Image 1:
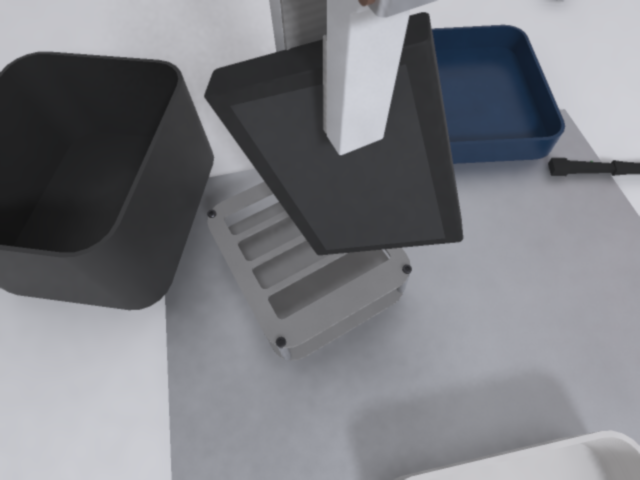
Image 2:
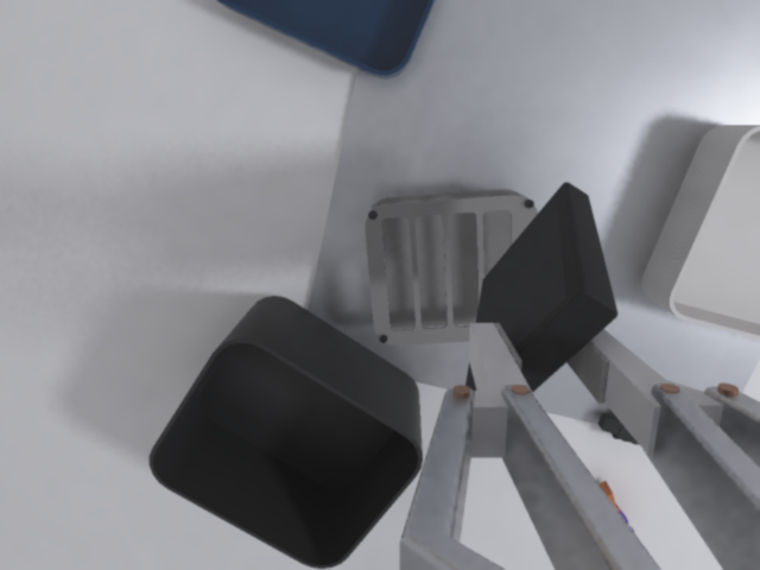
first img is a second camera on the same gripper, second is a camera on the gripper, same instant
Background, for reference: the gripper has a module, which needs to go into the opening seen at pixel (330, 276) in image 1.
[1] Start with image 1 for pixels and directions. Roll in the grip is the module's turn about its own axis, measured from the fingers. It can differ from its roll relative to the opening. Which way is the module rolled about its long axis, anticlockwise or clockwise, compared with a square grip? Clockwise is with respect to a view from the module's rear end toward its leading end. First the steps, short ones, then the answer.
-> Across its leading end, its midline runs from [318, 243] to [461, 228]
Square in the fingers, that would run from [323, 273] to [449, 199]
So it's rolled about 29° clockwise
=> clockwise
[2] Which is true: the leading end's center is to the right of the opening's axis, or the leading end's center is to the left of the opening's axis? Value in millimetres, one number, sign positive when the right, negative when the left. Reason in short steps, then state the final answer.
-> Leading end at [385, 236], opening at [330, 276]
Gap along the axis ≈ 38.9 mm
Pushed straight in, it lands at [379, 270]
Its miss has a component of 48.5 px to the right
Scale that way ≈ 1.81 px/mm
Offset = 48.5 / 1.81 = 26.8 mm
=> +26.8
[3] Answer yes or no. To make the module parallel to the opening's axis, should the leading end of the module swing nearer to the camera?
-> no
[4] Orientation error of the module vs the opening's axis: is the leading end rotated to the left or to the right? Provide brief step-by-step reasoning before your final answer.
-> Leading end at [385, 236]
50 mm back along its center line: [356, 167]
If it were straight, that would be at [398, 171]
The difference has a component of 41.8 px to the left
At about 2.66 px/mm, that's 41.8 / 2.66 = 15.7 mm
Its rear end leans asin(15.7 / 50) = 18° that way, so its leading end points to the right
=> right
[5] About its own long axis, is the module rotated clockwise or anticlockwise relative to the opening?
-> clockwise
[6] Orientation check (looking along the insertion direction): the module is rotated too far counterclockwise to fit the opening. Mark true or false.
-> False
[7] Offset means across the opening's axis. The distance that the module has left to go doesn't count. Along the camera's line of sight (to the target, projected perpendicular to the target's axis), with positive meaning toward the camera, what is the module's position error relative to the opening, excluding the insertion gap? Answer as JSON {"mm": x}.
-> {"mm": -5.8}
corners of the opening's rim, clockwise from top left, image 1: [265, 296], [376, 236], [392, 257], [279, 321]
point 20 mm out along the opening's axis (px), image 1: [329, 260]
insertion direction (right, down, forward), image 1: [0.03, 0.49, 0.87]
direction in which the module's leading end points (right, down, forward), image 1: [0.33, 0.53, 0.78]
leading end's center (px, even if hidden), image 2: [532, 241]
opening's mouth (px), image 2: [497, 269]
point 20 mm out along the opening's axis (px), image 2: [504, 279]
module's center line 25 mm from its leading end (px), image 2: [531, 265]
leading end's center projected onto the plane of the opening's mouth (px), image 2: [516, 227]
